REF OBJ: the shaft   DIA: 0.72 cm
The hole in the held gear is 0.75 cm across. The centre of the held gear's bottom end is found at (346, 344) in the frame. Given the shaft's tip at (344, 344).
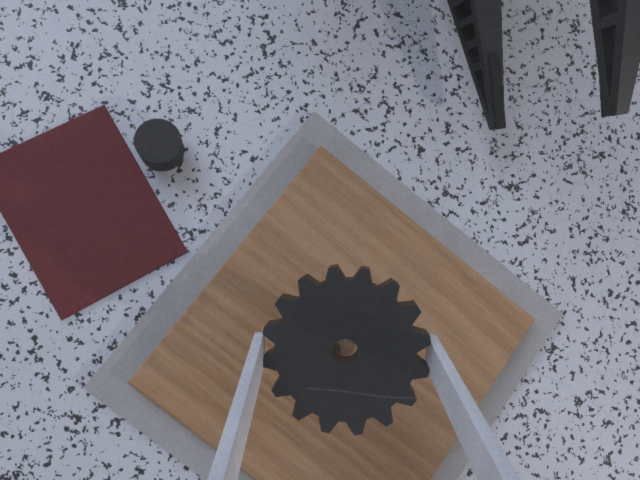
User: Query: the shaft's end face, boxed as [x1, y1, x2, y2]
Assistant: [334, 333, 355, 355]
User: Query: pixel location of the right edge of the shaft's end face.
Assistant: (355, 343)
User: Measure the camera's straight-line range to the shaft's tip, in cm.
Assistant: 18.1 cm
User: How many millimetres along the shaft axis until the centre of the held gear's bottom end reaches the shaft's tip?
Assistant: Can't tell exactly when looking along the axis: roughly 0 to 15 mm. A side view would help.
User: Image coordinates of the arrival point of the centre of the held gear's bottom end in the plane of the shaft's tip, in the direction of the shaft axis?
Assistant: (338, 341)
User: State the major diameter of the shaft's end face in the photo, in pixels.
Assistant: 22 px
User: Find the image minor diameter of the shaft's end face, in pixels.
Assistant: 21 px
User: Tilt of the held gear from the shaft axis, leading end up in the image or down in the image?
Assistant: up
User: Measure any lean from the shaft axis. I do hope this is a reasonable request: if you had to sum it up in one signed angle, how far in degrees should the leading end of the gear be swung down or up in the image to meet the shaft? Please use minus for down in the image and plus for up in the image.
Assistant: -9°
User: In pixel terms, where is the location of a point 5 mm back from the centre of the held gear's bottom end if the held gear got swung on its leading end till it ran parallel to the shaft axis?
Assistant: (349, 345)
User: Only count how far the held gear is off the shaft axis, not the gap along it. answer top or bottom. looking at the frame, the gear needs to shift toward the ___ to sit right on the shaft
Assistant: bottom
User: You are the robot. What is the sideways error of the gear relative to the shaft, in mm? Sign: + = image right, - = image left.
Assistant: -2 mm
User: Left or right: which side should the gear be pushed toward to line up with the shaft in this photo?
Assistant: right
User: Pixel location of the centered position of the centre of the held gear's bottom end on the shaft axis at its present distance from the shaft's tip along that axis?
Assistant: (352, 346)
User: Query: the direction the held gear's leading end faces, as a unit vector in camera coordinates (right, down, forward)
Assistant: [0.07, -0.04, 1.00]
